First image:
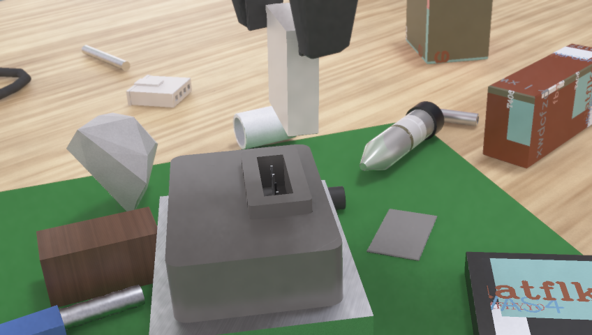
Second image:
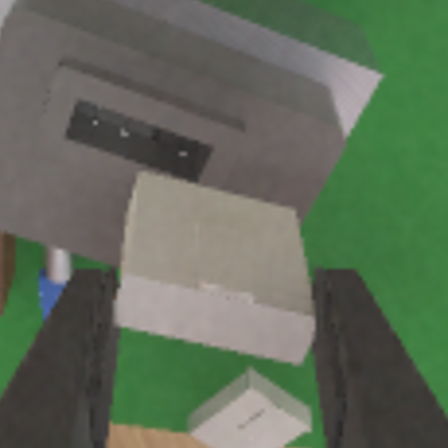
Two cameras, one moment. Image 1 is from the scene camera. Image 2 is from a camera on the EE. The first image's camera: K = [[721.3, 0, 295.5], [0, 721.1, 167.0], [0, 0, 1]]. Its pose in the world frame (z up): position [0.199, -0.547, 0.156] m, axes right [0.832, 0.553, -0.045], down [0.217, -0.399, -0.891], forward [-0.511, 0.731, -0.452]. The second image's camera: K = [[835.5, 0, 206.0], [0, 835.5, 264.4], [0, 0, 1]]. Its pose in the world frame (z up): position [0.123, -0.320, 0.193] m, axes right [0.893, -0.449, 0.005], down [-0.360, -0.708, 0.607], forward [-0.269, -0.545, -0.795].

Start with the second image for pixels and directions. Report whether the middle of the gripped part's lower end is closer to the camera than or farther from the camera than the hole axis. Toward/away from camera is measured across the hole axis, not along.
Closer
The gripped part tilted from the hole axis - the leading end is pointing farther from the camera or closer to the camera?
Farther
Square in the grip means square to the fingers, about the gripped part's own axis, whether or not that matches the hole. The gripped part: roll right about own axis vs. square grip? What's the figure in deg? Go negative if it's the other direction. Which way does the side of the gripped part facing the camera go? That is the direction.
+16.7
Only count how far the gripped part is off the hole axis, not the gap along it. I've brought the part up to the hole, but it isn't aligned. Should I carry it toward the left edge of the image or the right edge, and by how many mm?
The left edge, 13 mm
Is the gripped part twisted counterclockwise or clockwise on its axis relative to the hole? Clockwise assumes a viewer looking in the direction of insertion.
Counterclockwise
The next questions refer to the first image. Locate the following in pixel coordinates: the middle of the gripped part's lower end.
[292, 117]
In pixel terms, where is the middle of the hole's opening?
[274, 174]
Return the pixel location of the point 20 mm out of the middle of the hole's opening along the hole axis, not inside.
[270, 115]
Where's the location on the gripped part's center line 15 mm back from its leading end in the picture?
[291, 67]
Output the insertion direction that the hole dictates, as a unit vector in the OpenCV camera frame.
[0.05, 0.89, 0.45]
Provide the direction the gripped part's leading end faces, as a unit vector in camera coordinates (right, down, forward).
[0.01, 0.89, 0.45]
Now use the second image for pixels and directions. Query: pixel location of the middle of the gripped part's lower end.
[211, 210]
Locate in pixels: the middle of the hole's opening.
[139, 142]
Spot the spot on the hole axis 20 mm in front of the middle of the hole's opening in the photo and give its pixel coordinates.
[132, 199]
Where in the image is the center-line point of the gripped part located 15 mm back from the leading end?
[213, 261]
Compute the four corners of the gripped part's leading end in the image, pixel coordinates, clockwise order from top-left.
[139, 169], [295, 208], [278, 248], [127, 212]
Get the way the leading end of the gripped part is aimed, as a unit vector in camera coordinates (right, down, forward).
[-0.02, -0.58, 0.82]
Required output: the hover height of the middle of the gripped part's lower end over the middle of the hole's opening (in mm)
24
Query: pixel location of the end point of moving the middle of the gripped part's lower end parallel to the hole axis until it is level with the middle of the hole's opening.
[210, 140]
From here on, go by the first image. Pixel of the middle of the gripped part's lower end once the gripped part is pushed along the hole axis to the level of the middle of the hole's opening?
[296, 190]
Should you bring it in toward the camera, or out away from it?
Out away from it
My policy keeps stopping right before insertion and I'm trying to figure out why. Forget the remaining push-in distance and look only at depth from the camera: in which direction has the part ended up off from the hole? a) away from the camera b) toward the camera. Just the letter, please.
b
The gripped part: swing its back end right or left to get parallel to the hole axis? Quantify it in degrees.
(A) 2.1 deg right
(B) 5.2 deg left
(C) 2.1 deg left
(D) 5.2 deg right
C
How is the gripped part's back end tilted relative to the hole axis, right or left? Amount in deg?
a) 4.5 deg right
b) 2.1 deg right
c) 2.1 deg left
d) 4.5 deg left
b
